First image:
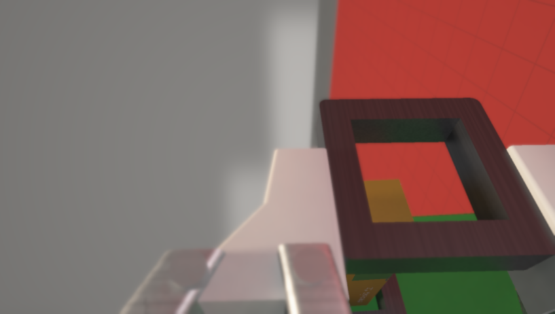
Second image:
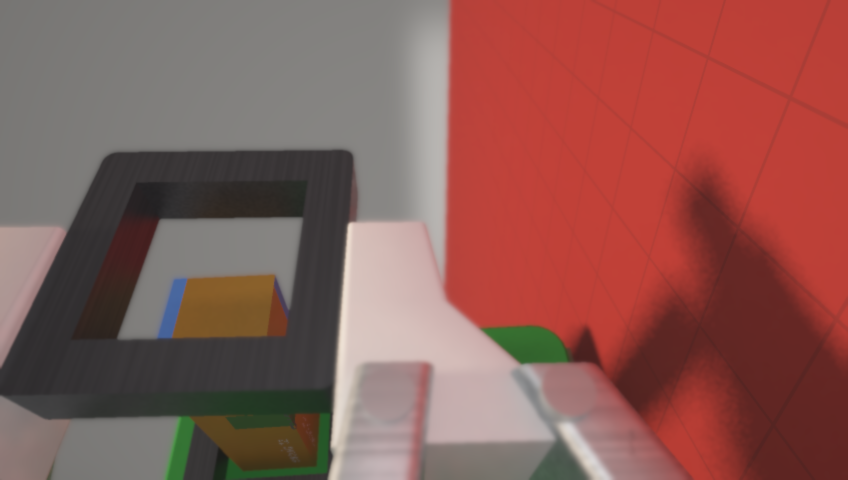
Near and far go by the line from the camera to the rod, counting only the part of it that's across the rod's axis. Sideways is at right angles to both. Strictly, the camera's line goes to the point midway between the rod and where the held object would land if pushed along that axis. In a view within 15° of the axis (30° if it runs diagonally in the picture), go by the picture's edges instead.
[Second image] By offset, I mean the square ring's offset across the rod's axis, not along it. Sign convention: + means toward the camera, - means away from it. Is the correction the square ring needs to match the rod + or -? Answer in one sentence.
The correction is -.
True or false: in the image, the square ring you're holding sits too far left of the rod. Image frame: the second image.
False
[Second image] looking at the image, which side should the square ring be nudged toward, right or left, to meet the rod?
left
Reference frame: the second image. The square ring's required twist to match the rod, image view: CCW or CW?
CCW
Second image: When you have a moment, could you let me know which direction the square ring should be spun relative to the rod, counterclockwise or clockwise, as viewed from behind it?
Counterclockwise
